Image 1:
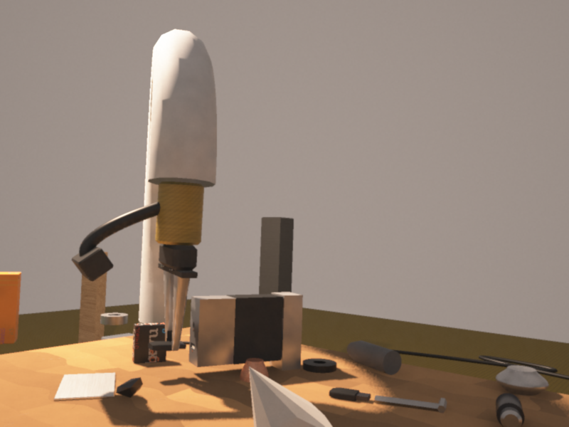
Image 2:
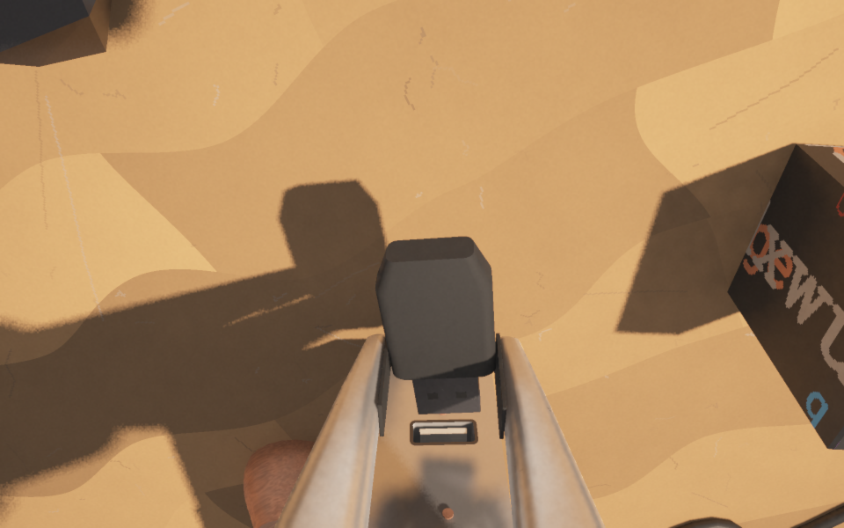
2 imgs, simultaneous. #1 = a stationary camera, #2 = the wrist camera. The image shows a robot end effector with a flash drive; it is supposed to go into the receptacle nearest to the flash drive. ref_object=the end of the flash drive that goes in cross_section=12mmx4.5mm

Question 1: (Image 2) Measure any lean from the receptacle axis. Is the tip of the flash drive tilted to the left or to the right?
The tip is tilted to the right.
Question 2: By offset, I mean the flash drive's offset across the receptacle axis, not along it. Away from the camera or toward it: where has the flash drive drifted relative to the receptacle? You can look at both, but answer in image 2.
Toward it
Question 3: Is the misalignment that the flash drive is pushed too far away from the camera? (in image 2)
No
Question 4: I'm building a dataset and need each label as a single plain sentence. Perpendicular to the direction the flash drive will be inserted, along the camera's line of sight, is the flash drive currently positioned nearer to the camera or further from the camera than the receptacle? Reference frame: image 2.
It is positioned nearer to the camera.
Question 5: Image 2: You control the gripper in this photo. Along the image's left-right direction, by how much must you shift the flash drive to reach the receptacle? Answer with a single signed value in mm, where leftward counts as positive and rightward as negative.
+1.0 mm
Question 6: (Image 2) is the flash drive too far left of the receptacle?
no
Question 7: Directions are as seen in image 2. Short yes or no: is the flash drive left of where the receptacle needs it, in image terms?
No
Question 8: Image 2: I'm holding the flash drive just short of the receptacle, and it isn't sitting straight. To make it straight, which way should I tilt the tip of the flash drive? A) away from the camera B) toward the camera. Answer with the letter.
B
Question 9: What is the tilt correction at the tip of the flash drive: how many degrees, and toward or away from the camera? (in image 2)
3.9° toward the camera
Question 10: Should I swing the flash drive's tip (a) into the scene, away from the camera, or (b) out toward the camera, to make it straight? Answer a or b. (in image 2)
b
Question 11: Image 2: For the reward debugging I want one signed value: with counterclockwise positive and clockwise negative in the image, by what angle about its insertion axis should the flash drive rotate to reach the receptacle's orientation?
2.9°
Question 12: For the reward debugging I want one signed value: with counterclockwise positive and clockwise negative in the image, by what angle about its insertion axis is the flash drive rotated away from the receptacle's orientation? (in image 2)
-2.9°
